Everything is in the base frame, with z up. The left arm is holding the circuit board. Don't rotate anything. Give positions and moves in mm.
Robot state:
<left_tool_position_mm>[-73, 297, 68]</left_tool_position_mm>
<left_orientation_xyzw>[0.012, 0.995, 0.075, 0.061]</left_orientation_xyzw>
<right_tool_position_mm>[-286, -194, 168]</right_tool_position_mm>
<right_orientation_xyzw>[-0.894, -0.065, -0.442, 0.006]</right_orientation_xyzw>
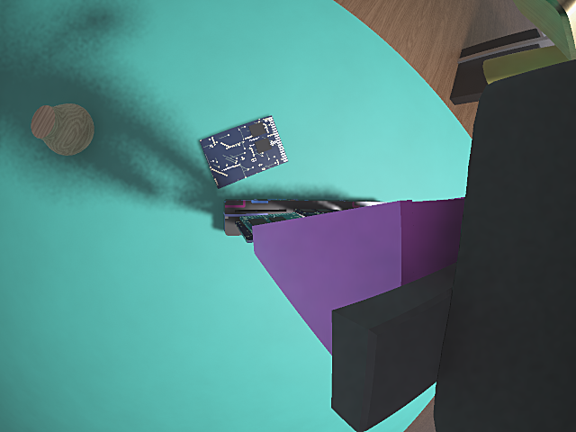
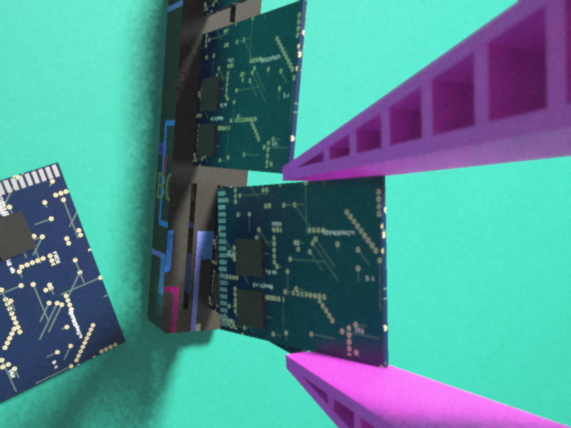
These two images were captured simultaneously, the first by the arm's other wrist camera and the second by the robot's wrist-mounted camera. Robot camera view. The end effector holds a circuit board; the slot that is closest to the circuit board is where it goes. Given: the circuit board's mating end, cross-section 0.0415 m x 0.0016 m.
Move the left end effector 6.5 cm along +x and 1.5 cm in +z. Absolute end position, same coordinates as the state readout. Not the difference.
[-8, 297, 83]
